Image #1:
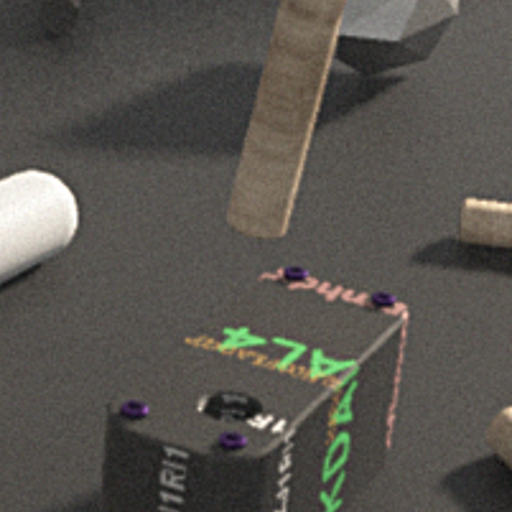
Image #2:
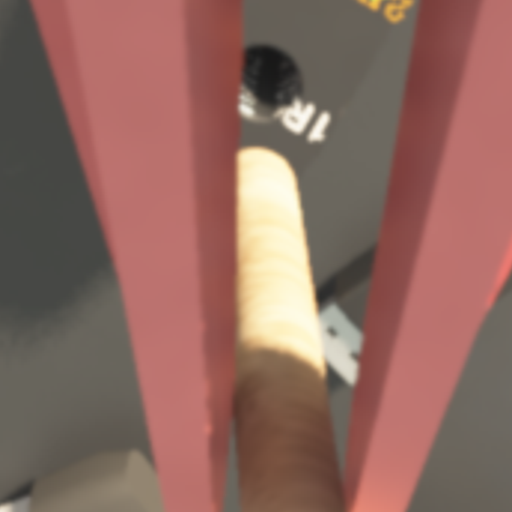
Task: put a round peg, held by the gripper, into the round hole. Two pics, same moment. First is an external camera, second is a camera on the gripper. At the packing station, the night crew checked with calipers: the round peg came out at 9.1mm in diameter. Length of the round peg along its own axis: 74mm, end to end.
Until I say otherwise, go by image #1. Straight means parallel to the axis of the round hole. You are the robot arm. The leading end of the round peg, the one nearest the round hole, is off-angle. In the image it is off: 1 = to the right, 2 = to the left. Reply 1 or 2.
2
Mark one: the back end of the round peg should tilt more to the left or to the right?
left
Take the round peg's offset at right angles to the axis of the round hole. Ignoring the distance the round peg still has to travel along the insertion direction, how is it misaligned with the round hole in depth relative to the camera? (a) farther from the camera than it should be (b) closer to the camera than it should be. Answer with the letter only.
a
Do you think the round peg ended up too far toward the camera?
No
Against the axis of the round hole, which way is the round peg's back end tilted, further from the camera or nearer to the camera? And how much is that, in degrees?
further, 1 degree
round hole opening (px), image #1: [230, 406]
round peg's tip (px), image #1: [254, 227]
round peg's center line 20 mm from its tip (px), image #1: [285, 107]
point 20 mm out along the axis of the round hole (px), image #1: [242, 292]
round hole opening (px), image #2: [263, 83]
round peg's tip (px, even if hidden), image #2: [253, 185]
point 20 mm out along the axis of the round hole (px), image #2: [251, 160]
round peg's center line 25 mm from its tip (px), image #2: [269, 310]
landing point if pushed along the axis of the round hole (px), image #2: [271, 66]
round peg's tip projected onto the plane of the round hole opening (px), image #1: [237, 400]
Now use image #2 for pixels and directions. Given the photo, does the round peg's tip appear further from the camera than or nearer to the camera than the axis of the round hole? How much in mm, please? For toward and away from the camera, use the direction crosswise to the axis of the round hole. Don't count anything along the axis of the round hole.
nearer, 2.4 mm
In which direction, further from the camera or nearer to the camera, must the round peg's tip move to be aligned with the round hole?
further
